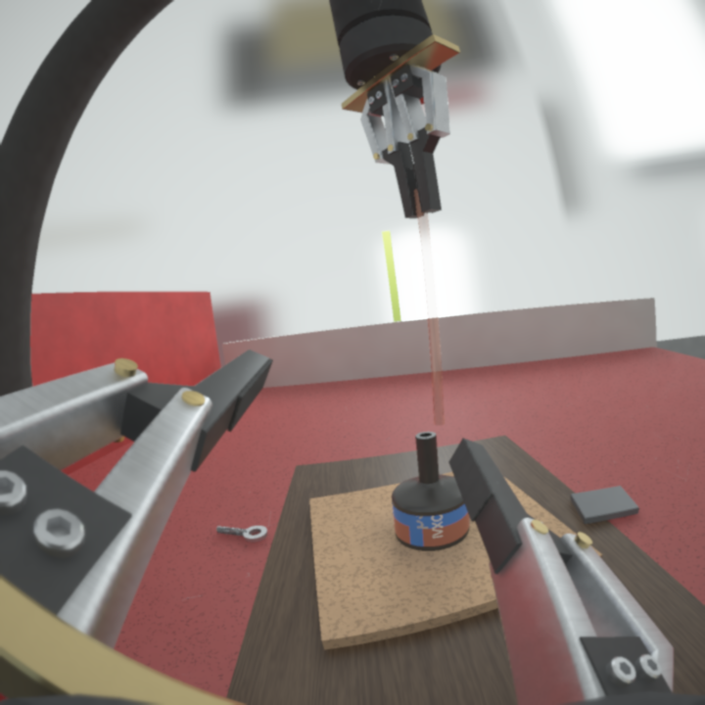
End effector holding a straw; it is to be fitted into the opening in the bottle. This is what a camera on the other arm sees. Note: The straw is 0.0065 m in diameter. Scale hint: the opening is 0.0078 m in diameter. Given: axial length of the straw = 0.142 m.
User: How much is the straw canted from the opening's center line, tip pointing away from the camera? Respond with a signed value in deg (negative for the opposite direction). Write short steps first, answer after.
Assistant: If it were straight, the straw would be seen about 72° from end-on
It's seen about 74° from end-on
Its back end leans 74 - 72 = 2° away from the camera, so its tip points towards the camera
Final answer: -2
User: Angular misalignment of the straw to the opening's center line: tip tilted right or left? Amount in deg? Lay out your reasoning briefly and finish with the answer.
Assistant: Tip at (439, 424)
50 mm back along its center line: (434, 342)
If it were straight, that would be at (431, 342)
The difference has a component of 2.8 px right
At about 1.69 px/mm, that's 2.8 / 1.69 = 1.7 mm
Its back end leans asin(1.7 / 50) = 2° that way, so its tip points left
Final answer: Left, 2°
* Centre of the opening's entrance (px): (425, 434)
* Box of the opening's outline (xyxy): [419, 432, 431, 437]
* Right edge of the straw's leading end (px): (444, 423)
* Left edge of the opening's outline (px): (419, 435)
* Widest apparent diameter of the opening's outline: 12 px
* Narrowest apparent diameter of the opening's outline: 4 px
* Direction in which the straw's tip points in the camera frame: [0.09, 0.99, 0.10]
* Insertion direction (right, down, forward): [0.13, 0.98, 0.13]
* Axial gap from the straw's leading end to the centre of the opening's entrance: 6.9 mm
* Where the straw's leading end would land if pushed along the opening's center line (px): (440, 434)
